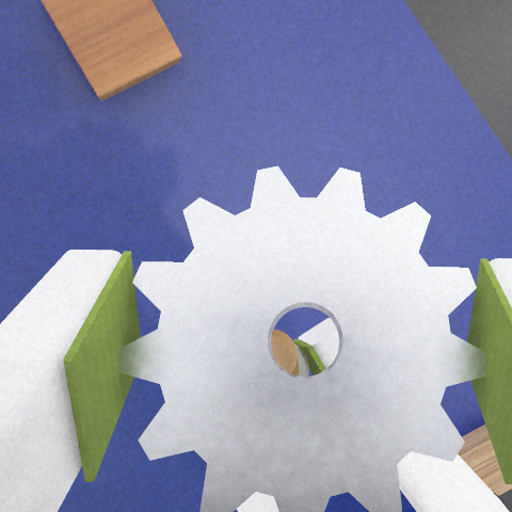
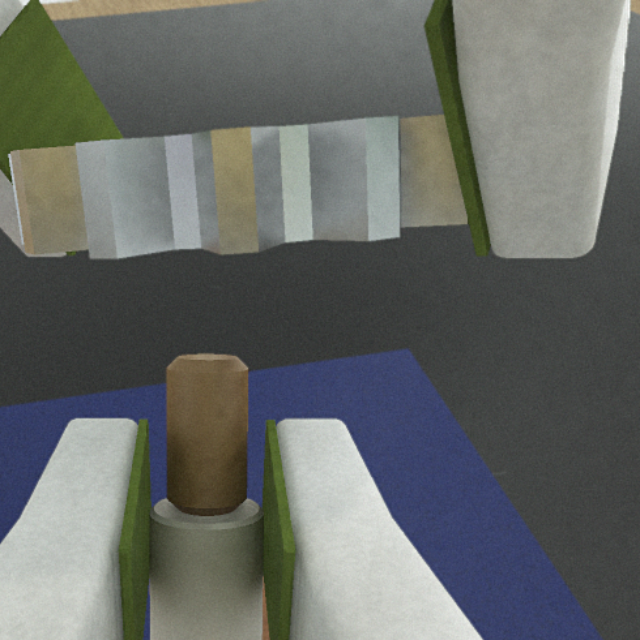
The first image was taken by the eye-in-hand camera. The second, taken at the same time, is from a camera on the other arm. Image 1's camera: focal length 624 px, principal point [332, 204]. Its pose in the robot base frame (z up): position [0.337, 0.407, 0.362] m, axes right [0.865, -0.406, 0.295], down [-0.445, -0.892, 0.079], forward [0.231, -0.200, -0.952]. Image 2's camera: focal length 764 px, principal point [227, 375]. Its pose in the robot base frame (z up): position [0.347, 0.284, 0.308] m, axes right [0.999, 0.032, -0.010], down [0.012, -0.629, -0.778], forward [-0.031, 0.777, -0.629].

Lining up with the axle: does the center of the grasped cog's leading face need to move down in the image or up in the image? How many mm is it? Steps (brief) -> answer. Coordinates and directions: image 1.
Leading end at [305, 341], axle at [269, 355]
Gap along the axis ≈ 16.7 mm
Pushed straight on, it lands at [305, 359]
Its miss has a component of 4.0 px down in the image
Scale that way ≈ 5.32 px/mm
Offset = 4.0 / 5.32 = 0.8 mm
Answer: 0.8 mm up
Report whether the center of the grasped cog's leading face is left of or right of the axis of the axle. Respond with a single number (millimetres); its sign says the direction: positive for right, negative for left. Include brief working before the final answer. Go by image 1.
Leading end at [305, 341], axle at [269, 355]
Gap along the axis ≈ 16.7 mm
Pushed straight on, it lands at [305, 359]
Its miss has a component of 36.4 px right
Scale that way ≈ 5.25 px/mm
Offset = 36.4 / 5.25 = 6.9 mm
Answer: 6.9
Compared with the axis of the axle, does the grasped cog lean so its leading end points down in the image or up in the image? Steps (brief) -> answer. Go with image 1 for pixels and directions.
Leading end at [305, 341]
10 mm back along its center line: [305, 340]
If it were straight, that would be at [304, 328]
The difference has a component of 11.7 px down in the image
At about 6.61 px/mm, that's 11.7 / 6.61 = 1.8 mm
Its rear end leans asin(1.8 / 10) = 10° that way, so its leading end points up in the image
Answer: up
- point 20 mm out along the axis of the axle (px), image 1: [262, 332]
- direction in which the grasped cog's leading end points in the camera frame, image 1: [-0.05, 0.23, 0.97]
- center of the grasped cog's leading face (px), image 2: [252, 224]
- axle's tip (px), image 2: [207, 356]
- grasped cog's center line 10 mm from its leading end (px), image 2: [246, 138]
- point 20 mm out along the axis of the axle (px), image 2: [208, 199]
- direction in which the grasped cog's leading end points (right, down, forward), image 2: [0.08, 0.96, 0.28]
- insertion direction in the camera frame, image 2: [-0.01, 0.99, 0.12]
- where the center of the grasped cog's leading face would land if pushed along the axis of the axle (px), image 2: [250, 360]
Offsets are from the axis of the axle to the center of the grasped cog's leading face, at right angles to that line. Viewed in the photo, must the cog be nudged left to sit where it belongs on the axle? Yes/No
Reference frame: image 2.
Yes
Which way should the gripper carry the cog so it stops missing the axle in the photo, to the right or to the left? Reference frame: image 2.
It should carry it to the left.
